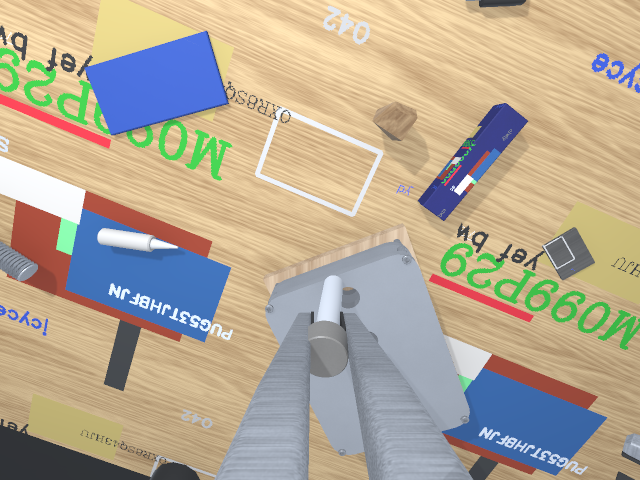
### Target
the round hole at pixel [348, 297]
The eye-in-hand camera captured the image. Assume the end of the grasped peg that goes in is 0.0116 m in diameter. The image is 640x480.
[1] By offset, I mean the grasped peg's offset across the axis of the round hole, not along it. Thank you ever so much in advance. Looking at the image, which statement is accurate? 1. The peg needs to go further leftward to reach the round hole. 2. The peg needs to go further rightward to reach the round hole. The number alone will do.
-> 2

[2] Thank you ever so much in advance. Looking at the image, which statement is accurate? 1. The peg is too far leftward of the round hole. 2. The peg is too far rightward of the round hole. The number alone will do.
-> 1

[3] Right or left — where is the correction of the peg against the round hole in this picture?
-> Right

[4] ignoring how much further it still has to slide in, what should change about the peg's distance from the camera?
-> make it farther

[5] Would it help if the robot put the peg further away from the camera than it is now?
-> Yes

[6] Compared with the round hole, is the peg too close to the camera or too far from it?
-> Too close

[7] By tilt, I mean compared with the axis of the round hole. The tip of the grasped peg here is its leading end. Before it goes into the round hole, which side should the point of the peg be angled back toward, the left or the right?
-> It should be angled back toward the left.

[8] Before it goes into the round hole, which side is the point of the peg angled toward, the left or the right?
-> It's angled toward the right.

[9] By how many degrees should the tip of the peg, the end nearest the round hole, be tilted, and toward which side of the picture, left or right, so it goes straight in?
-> 3° to the left
